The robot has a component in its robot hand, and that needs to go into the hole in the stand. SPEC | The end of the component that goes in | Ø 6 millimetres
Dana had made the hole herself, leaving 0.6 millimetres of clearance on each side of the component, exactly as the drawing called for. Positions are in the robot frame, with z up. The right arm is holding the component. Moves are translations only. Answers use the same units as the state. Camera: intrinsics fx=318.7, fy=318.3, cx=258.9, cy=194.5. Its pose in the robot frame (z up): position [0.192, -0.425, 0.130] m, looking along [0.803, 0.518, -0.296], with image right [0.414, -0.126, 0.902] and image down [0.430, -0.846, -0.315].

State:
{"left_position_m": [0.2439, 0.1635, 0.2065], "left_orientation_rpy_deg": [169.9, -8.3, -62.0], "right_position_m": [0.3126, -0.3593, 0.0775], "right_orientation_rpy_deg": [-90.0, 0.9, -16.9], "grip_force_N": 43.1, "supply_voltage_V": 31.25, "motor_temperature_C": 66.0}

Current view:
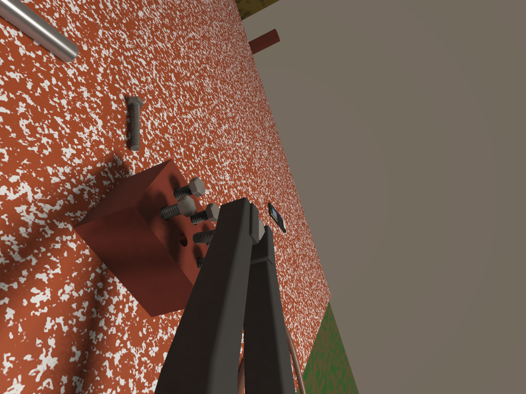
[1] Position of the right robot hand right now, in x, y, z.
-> [0.3126, -0.3593, 0.0775]
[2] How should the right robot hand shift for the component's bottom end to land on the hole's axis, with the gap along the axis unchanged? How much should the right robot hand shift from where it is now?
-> [-0.0009, 0.0009, 0.0000]
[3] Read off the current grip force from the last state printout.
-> 43.1 N
